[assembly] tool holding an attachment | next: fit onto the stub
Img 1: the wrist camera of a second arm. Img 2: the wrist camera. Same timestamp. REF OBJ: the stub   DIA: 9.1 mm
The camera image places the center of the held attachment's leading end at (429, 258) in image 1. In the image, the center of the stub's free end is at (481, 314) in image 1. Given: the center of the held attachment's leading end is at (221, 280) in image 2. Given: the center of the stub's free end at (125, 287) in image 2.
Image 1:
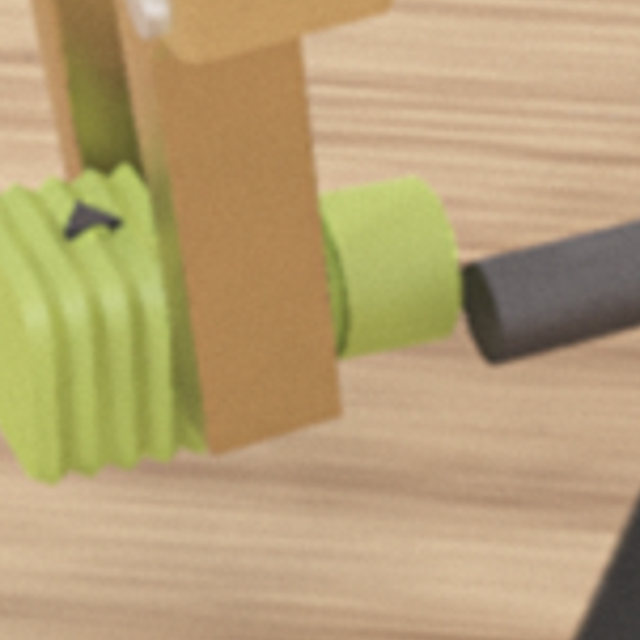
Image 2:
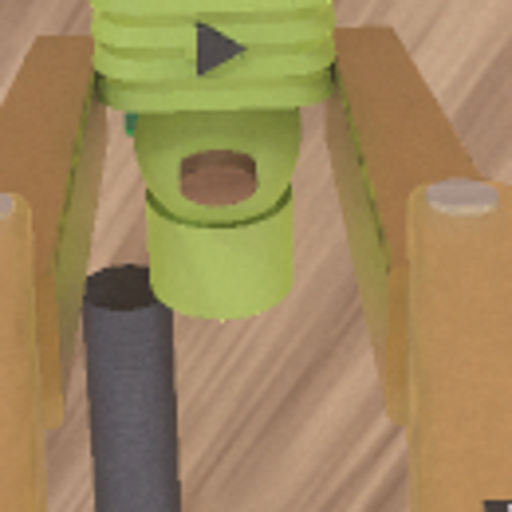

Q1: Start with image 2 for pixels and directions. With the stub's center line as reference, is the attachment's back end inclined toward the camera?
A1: Yes
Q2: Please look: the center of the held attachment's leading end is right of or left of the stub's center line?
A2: Right
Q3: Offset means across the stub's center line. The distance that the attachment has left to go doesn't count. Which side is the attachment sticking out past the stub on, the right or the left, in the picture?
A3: right
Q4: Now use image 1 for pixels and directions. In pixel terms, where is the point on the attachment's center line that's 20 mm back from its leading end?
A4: (206, 300)
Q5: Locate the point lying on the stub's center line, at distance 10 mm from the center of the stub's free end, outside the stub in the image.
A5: (369, 342)
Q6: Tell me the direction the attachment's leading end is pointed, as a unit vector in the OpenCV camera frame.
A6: [0.88, -0.22, 0.42]
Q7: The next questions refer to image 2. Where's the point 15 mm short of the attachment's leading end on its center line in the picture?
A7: (217, 146)
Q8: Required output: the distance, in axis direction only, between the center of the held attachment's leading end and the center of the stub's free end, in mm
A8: 0.6
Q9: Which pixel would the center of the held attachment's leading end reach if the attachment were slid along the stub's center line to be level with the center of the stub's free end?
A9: (221, 285)
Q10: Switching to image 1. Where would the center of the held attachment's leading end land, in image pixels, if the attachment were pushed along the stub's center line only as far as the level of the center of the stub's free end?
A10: (435, 256)
